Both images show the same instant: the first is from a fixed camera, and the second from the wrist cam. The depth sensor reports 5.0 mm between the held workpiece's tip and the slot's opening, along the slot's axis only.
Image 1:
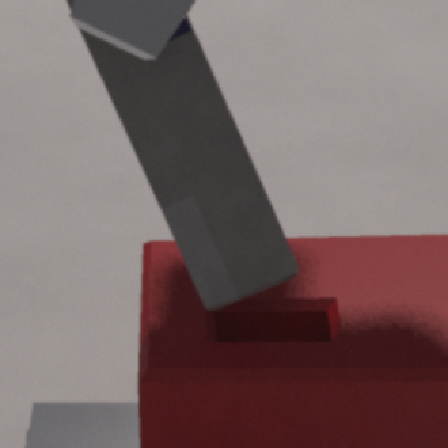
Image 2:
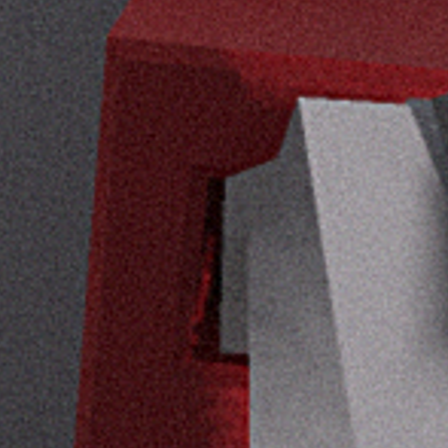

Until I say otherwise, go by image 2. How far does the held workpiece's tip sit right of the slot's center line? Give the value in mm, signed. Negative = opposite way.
0.4
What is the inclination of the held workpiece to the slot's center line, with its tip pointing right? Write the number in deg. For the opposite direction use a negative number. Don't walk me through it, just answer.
-15
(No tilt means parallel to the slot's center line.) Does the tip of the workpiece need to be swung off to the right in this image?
Yes.
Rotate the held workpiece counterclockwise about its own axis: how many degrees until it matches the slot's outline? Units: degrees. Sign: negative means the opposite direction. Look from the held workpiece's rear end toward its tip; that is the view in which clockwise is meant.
-1
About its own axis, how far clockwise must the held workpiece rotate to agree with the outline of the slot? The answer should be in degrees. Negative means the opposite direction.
1
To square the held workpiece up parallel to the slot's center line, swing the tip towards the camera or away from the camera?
towards
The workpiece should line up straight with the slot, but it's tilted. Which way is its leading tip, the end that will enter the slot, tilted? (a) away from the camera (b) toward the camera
a
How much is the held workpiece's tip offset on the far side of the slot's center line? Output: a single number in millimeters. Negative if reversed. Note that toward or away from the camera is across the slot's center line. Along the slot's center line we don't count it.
-3.0
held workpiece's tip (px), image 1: [253, 289]
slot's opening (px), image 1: [272, 319]
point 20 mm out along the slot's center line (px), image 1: [276, 206]
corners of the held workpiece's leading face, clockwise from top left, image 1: [213, 302], [294, 269], [295, 277], [213, 310]
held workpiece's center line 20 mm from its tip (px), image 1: [201, 172]
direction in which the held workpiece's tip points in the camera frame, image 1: [0.43, 0.89, 0.13]
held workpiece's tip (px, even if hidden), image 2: [260, 268]
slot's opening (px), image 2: [252, 281]
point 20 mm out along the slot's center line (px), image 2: [233, 357]
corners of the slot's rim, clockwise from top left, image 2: [206, 181], [317, 193], [297, 379], [189, 365]
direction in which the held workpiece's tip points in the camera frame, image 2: [-0.05, 0.13, 0.99]
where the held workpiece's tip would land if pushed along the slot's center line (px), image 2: [264, 251]
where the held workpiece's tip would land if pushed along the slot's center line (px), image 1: [253, 317]
